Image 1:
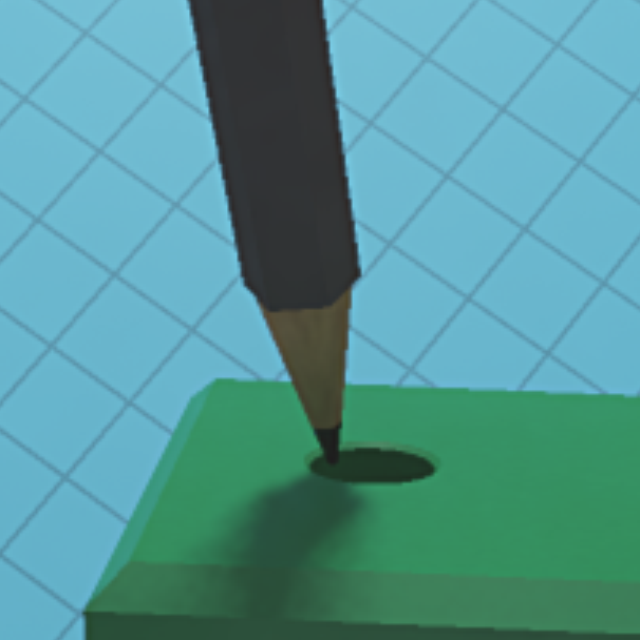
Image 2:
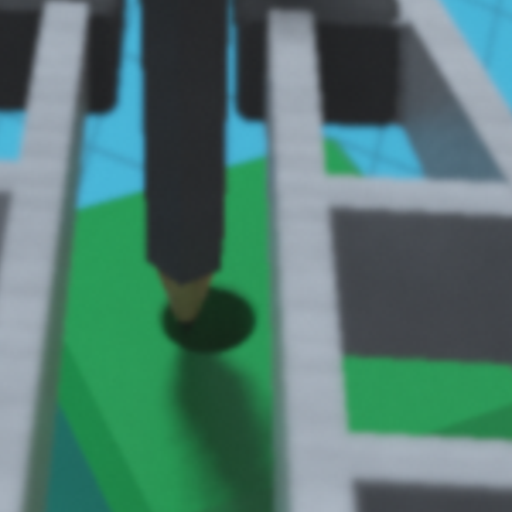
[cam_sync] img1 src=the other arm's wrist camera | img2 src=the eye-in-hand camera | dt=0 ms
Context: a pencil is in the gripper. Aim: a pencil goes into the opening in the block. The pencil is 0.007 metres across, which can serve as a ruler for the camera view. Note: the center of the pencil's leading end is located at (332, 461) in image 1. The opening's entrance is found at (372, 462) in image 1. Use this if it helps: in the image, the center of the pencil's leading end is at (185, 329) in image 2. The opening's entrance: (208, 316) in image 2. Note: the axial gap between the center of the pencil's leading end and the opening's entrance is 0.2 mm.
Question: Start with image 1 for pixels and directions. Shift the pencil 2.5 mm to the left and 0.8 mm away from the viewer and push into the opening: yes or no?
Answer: No. That move goes the wrong way. Swing the pencil's back end 8 degrees to the right and 21 degrees away from the viewer, pivoting on its leading end. Shift the pencil 2.5 mm to the right and 0.8 mm away from the viewer. Then guide it straight in.
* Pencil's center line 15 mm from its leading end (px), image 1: (299, 262)
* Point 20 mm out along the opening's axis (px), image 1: (380, 145)
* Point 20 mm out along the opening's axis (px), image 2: (201, 119)
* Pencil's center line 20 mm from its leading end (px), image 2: (185, 204)
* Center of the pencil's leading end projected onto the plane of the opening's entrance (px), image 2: (186, 331)
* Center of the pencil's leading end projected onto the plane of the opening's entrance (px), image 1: (332, 464)
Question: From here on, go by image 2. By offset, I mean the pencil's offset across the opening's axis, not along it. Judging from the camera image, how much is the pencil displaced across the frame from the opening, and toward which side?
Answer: 2.0 mm toward the left
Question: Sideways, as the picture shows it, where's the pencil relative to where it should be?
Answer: Too far left
